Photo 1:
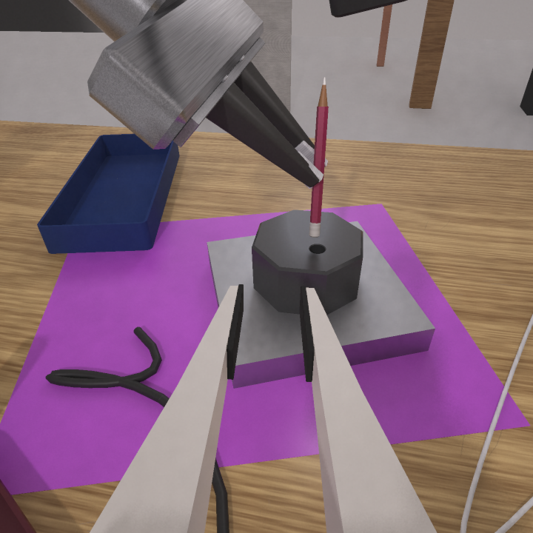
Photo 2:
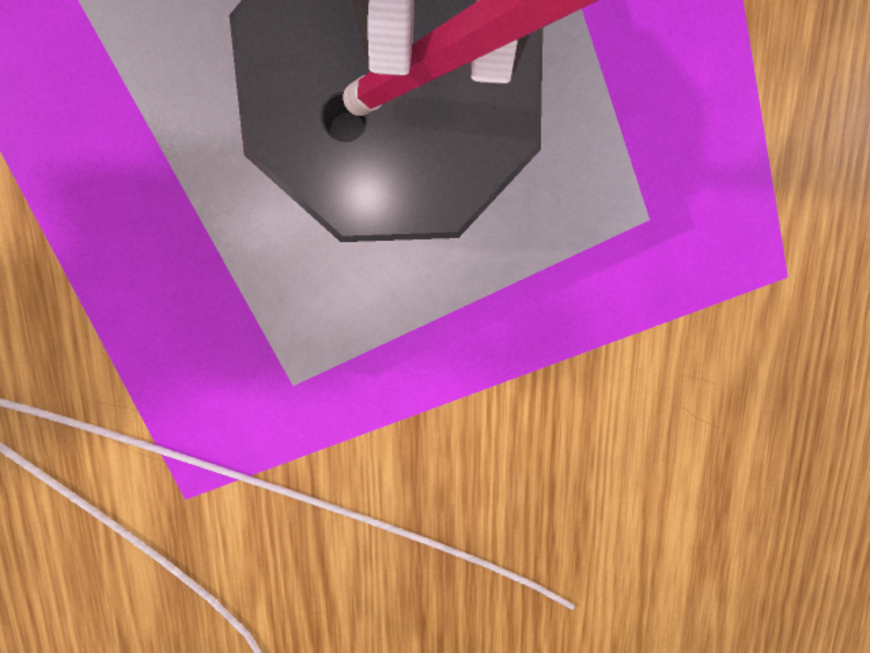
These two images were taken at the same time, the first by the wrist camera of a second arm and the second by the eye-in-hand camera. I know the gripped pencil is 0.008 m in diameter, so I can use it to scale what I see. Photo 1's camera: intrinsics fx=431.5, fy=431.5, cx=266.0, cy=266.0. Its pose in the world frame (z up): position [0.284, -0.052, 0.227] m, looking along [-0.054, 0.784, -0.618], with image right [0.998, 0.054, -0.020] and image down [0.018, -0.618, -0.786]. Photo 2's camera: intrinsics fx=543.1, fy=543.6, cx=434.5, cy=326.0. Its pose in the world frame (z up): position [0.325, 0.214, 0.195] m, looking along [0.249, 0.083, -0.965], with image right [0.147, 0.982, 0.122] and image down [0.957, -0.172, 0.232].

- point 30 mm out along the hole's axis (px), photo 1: (319, 214)
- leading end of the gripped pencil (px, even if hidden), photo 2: (357, 99)
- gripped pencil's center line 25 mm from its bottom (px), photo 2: (393, 79)
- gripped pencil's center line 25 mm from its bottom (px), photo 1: (316, 203)

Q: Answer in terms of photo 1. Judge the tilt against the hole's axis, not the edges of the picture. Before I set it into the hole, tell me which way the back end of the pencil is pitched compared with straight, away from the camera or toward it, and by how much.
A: Away from the camera by 19°

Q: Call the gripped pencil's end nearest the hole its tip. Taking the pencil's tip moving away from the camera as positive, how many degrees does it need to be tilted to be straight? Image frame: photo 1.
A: 19°
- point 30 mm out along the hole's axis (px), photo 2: (338, 97)
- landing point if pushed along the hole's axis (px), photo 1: (313, 245)
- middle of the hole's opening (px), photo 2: (344, 117)
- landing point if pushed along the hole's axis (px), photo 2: (357, 105)
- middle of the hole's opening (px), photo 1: (317, 248)
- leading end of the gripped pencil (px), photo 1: (314, 236)
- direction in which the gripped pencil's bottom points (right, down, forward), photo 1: [-0.03, 0.94, 0.33]

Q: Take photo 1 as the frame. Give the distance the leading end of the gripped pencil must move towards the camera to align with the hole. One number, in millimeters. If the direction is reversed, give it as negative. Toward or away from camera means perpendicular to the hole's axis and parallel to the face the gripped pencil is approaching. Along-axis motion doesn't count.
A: +3.9
